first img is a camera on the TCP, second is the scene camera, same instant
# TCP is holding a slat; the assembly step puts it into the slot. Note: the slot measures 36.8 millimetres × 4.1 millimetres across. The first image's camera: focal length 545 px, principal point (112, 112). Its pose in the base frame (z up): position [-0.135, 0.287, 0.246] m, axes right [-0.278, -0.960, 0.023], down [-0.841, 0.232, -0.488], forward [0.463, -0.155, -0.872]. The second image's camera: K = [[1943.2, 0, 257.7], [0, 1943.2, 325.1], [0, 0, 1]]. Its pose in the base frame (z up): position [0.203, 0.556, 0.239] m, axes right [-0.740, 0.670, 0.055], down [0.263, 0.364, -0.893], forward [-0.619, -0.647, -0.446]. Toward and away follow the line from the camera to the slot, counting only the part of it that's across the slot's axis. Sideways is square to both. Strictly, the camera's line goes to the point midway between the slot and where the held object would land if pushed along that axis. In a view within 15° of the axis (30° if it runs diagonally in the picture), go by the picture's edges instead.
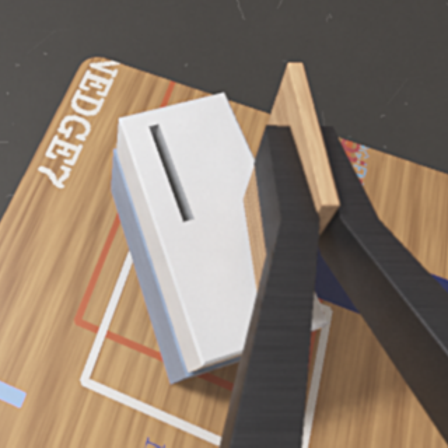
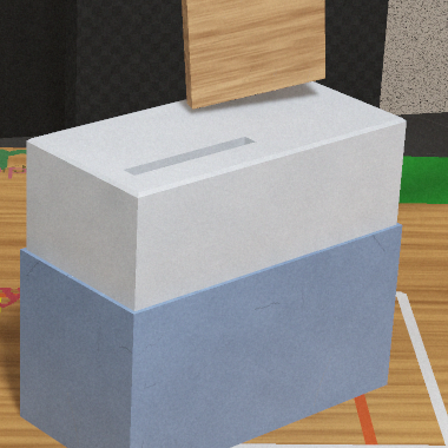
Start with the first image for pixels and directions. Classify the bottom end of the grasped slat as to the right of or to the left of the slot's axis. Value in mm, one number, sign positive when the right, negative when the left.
35.8

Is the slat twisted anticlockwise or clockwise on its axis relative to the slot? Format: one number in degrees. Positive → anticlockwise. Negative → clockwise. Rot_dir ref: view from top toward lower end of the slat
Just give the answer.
-17

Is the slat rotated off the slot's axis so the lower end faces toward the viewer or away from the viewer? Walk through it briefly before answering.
Lower end at (255, 251)
50 mm back along its center line: (292, 170)
If it were straight, that would be at (310, 193)
The difference has a component of 13.4 px away from the viewer
At about 3.75 px/mm, that's 13.4 / 3.75 = 3.6 mm
Its top leans asin(3.6 / 50) = 4° that way, so its lower end points toward the viewer
Final answer: toward

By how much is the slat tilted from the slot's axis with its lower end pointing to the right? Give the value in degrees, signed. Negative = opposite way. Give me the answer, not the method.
7

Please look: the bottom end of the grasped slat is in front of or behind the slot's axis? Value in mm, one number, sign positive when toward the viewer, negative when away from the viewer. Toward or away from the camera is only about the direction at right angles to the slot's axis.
11.5

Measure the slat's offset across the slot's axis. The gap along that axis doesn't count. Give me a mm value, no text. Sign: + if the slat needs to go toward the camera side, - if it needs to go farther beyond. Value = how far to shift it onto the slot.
-11.5
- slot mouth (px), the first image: (170, 170)
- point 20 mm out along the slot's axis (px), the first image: (178, 145)
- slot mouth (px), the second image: (191, 155)
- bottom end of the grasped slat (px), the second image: (257, 91)
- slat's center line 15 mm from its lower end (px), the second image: (255, 34)
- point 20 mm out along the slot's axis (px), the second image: (194, 72)
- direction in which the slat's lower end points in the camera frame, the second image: [0.03, 0.84, 0.54]
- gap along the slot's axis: 4.0 mm
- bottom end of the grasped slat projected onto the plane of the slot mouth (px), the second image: (256, 106)
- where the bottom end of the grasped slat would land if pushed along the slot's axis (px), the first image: (252, 254)
